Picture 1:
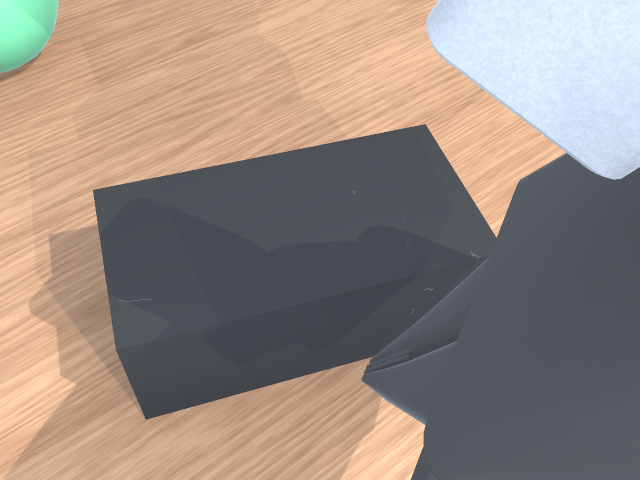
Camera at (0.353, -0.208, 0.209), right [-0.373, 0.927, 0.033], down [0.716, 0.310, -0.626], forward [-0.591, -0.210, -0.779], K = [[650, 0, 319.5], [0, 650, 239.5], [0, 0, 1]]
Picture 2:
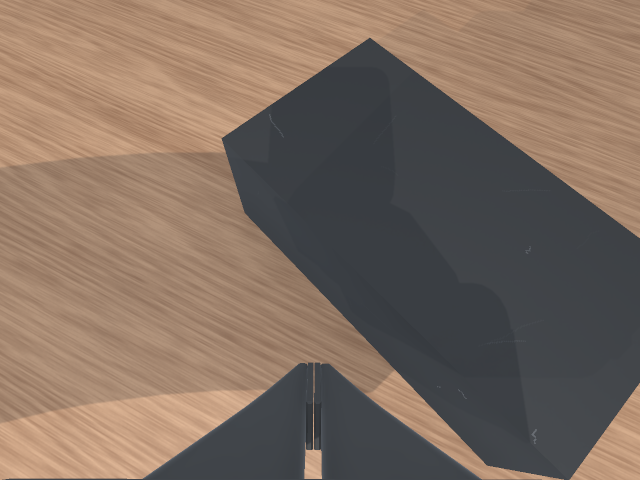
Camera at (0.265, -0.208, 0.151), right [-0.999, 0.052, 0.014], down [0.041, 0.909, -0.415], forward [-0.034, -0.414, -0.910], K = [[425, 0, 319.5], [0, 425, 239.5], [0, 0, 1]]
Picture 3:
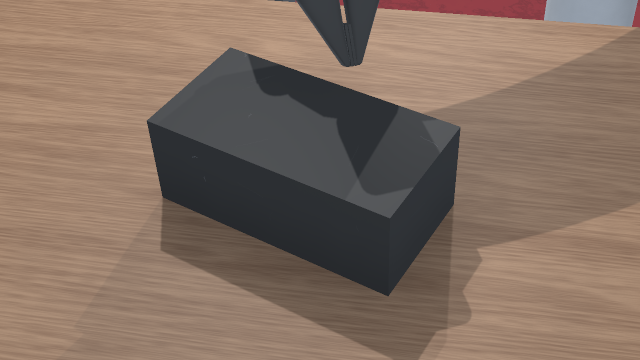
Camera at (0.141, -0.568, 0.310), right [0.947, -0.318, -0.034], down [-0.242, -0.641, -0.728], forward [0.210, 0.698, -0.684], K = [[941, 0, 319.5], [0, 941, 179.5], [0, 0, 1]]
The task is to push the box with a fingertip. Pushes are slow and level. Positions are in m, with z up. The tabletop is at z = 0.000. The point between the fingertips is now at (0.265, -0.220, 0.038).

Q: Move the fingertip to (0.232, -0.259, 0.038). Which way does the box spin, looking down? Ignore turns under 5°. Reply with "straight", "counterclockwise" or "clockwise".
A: straight
